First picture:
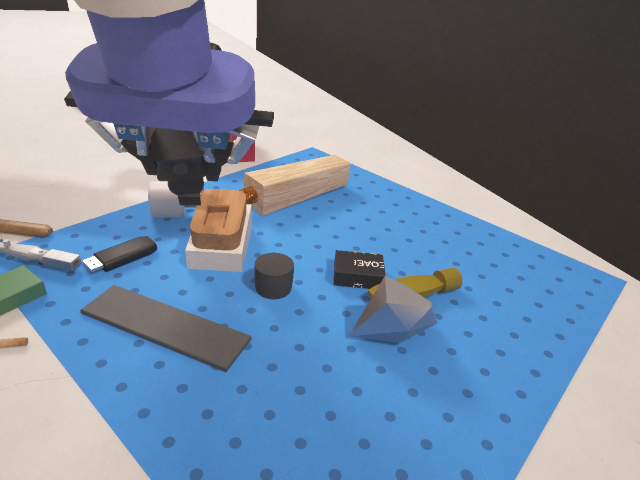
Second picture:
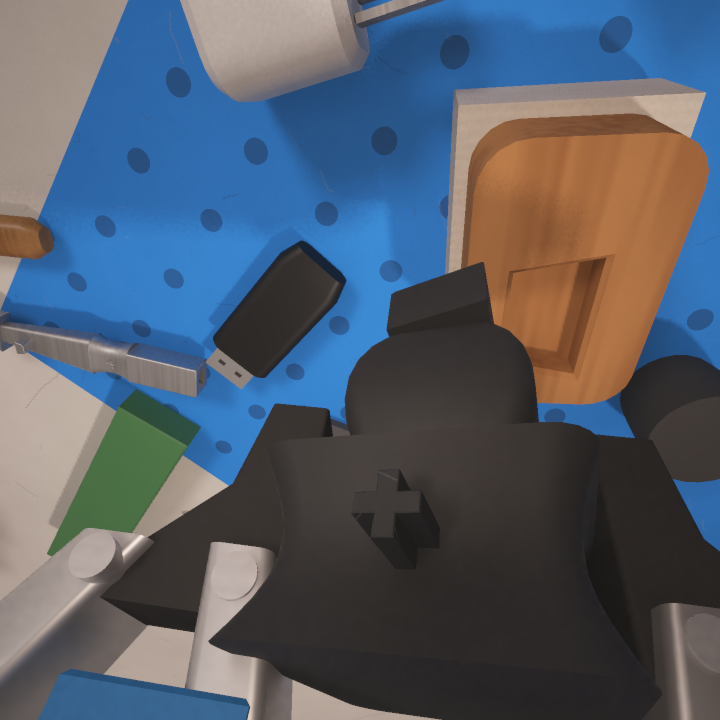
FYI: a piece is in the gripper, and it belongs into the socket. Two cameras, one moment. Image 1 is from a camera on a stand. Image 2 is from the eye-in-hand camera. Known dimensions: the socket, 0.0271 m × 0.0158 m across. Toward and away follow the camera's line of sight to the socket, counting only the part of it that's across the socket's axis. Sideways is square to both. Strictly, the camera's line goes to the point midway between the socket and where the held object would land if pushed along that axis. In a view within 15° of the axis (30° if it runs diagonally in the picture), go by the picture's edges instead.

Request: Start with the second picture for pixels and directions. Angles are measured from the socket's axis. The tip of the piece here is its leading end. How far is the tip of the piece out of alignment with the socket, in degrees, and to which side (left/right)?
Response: 4 degrees, right
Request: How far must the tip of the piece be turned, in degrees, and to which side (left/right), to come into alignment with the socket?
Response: 4 degrees, left
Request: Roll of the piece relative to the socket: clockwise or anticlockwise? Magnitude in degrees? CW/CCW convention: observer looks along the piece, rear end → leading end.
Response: anticlockwise, 14°
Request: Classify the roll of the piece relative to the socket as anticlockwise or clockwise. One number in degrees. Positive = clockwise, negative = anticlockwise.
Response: -14
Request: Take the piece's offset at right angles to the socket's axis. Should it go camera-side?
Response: No.
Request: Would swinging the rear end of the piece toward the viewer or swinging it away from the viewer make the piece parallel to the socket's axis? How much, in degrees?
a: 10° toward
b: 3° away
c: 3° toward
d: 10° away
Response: a
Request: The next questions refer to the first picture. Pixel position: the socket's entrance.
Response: (216, 215)
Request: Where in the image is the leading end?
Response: (189, 194)
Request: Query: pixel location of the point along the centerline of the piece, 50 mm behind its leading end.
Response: (177, 141)
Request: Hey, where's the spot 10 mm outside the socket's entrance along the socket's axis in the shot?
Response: (215, 204)
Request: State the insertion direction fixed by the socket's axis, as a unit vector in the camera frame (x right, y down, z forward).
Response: [-0.08, 0.75, 0.65]
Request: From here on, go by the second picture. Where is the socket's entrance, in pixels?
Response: (547, 323)
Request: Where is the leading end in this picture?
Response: (449, 327)
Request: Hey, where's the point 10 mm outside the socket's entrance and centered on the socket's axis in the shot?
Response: (558, 353)
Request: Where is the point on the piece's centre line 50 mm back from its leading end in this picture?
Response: (446, 665)
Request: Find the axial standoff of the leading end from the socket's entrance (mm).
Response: 12.5 mm
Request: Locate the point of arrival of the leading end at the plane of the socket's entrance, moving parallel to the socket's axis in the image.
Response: (447, 291)
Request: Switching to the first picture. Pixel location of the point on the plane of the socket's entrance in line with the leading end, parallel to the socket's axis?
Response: (191, 208)
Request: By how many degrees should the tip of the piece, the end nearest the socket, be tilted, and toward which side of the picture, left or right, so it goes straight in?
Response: 4° to the left
